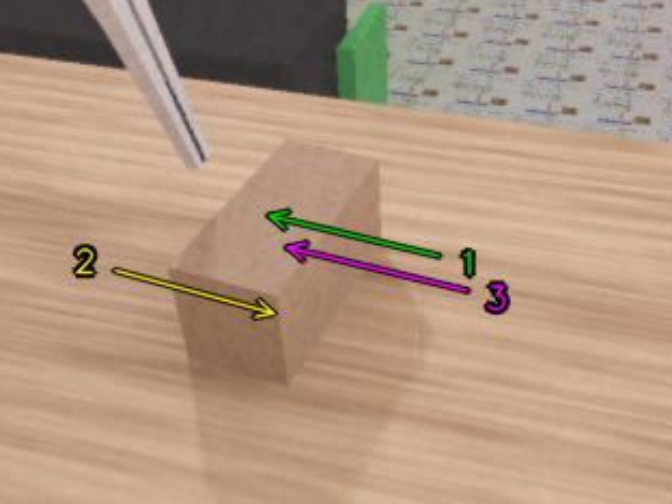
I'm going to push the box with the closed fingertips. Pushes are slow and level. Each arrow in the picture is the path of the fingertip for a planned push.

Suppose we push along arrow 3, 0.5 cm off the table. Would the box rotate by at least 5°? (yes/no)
yes
